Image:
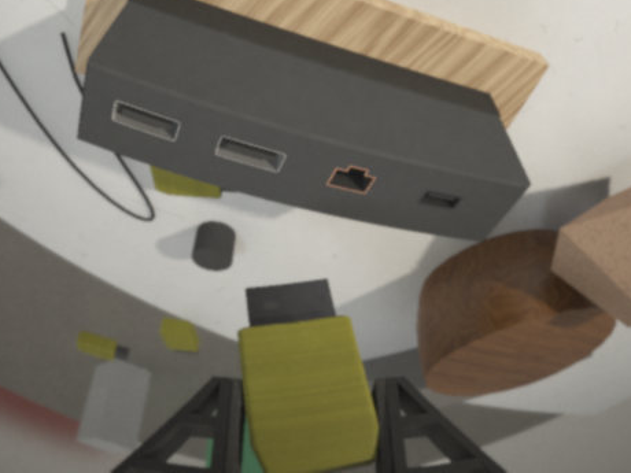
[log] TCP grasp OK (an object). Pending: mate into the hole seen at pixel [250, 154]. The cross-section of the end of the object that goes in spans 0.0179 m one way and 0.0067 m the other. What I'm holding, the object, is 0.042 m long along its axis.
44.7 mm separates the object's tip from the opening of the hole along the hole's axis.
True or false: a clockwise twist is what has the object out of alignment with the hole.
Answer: False

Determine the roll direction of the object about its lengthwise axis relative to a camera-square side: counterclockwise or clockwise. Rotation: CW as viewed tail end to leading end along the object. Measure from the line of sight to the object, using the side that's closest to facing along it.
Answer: clockwise

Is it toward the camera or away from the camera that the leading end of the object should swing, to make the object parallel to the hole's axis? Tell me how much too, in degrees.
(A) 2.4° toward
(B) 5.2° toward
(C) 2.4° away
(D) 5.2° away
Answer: C

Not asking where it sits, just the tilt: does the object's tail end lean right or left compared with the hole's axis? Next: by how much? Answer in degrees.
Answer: right, 9.7°

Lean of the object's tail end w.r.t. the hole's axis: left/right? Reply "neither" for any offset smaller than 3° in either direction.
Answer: right

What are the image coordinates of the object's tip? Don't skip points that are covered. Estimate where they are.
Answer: (286, 289)

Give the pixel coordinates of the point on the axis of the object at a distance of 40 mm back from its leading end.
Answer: (318, 461)

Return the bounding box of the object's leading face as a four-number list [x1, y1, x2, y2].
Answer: [244, 277, 327, 300]

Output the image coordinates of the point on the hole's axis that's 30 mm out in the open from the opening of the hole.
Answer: (239, 237)

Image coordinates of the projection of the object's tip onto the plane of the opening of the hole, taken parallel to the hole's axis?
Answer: (291, 155)

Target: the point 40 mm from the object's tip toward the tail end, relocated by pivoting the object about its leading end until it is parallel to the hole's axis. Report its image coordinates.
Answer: (281, 461)

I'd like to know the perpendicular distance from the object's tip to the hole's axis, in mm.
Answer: 12 mm
